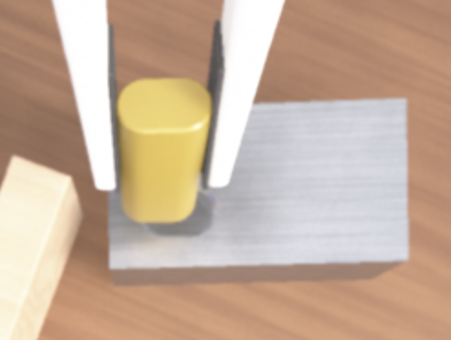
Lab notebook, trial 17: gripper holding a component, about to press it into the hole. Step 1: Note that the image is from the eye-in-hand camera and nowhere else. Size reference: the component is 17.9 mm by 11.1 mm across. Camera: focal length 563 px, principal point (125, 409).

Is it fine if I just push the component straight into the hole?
No. Swing the component's top 10° closer to the camera, pivoting on its lower end. Move the component 5 mm right. Then push it straight in.

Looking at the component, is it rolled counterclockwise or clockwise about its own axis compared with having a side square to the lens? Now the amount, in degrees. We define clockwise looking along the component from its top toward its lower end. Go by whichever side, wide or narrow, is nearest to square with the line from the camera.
Counterclockwise, 4°

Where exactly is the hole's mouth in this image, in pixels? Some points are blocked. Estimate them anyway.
(177, 210)

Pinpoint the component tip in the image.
(158, 201)

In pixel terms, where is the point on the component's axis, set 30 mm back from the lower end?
(163, 120)

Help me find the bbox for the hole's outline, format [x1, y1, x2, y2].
[142, 188, 213, 233]

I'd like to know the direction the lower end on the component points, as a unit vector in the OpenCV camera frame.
[0.02, 0.16, 0.99]

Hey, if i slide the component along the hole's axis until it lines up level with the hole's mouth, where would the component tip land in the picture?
(157, 209)

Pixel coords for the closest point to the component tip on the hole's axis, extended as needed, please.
(179, 203)

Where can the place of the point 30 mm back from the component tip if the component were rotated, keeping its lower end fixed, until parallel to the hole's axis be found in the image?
(162, 146)
